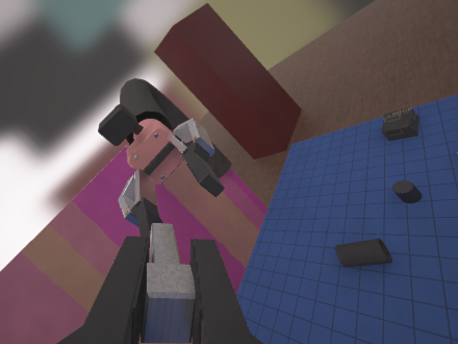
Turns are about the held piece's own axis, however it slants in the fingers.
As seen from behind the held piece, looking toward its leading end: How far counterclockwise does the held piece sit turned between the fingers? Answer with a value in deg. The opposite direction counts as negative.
-5
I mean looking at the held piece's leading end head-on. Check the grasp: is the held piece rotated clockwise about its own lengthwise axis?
No
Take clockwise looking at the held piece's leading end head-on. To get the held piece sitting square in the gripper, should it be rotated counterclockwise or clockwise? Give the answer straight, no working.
Clockwise
